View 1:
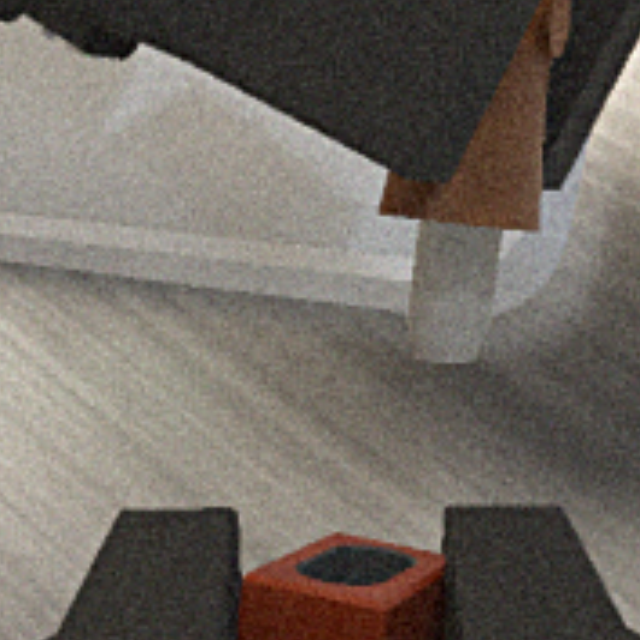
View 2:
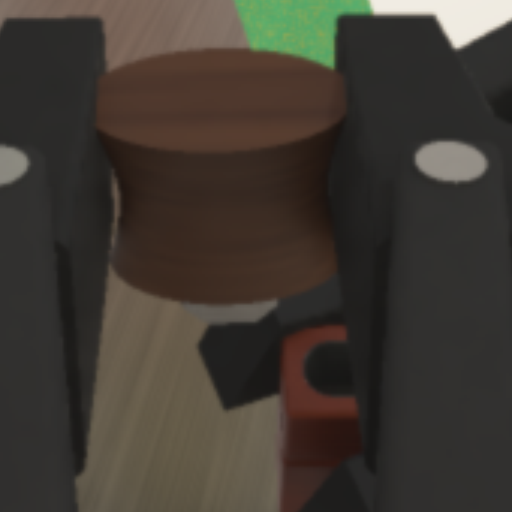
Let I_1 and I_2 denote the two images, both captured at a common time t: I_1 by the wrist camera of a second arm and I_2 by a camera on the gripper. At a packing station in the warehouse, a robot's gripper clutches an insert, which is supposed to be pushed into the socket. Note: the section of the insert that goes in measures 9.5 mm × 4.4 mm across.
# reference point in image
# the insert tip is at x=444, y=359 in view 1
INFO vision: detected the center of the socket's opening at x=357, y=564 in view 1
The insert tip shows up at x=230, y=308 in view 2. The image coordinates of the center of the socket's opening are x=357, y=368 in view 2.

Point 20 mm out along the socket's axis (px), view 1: x=391, y=263
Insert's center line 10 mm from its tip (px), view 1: x=462, y=221
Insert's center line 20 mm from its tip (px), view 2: x=223, y=192
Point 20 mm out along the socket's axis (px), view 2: x=371, y=267
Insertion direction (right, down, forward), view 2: [0.02, 0.69, 0.73]
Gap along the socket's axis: 12.8 mm
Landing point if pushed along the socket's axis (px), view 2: x=230, y=369
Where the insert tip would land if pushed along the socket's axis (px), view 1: x=424, y=529

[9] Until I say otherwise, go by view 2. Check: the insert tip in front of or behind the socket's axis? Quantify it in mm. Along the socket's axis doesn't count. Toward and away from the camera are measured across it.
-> 1.5 mm in front

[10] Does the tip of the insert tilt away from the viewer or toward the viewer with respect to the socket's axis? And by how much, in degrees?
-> 0°

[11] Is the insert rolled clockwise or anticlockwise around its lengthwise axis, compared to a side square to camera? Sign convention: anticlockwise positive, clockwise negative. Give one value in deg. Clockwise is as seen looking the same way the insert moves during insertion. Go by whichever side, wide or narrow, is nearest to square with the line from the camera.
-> -2

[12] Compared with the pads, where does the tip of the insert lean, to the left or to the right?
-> Right

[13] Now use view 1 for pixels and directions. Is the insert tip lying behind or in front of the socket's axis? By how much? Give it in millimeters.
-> 12.3 mm behind

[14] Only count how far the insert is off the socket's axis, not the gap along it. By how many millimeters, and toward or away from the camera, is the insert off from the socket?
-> 12.3 mm away from the camera.
